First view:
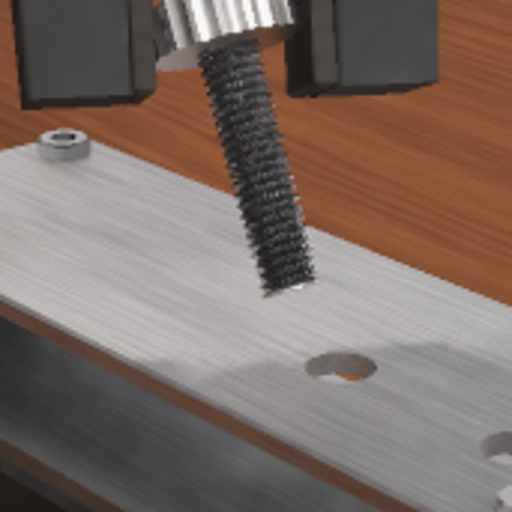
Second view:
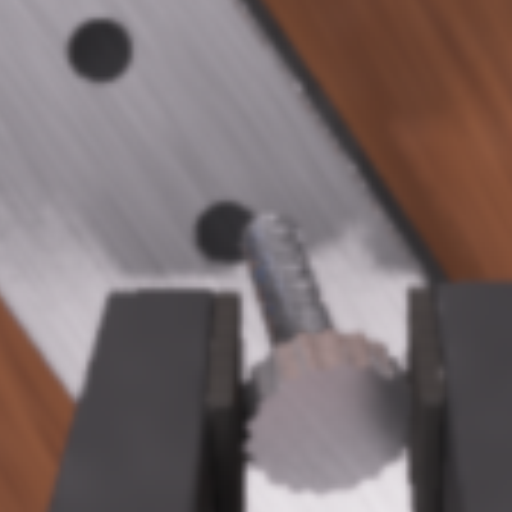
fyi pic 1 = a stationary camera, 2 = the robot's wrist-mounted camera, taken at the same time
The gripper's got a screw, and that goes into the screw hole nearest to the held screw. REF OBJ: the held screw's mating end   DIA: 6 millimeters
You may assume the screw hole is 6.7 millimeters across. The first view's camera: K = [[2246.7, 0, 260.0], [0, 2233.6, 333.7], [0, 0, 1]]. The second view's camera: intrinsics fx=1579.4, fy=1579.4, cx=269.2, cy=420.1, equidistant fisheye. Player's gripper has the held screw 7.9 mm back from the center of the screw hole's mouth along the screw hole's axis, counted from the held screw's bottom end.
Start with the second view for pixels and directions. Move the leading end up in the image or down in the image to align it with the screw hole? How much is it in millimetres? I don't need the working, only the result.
Down, 0.6 mm
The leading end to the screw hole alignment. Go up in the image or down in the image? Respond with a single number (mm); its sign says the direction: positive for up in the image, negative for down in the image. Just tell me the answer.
-0.6
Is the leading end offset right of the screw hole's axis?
Yes
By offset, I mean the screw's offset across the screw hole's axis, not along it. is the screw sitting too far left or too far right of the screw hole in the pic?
too far right
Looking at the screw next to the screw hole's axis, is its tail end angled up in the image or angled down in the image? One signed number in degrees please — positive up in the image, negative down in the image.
-27
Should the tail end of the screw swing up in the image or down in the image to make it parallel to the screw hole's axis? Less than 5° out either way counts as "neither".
Up
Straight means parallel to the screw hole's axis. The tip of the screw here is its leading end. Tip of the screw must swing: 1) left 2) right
2
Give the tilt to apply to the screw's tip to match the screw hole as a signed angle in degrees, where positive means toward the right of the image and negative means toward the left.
+12°
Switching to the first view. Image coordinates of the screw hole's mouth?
(340,367)
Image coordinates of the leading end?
(292,293)
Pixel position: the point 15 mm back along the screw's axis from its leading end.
(249,133)
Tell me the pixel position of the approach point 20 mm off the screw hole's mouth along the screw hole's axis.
(343,162)
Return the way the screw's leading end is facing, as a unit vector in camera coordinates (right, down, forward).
[0.26, 0.97, -0.05]
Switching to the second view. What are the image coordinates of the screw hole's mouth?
(226,234)
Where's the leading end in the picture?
(270,239)
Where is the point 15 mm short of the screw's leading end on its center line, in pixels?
(301,336)
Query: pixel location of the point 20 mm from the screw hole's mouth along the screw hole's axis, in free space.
(214,264)
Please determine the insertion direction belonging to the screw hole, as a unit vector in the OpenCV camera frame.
[0.03, -0.25, 0.97]
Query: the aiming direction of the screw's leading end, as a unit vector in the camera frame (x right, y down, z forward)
[-0.18, -0.66, 0.73]
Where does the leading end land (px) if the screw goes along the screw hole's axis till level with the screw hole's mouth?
(272,228)
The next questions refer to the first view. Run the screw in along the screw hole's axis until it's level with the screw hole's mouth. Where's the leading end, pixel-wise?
(291,372)
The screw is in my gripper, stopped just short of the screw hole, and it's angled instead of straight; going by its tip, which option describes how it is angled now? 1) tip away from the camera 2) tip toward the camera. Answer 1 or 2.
2
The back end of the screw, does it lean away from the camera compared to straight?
Yes
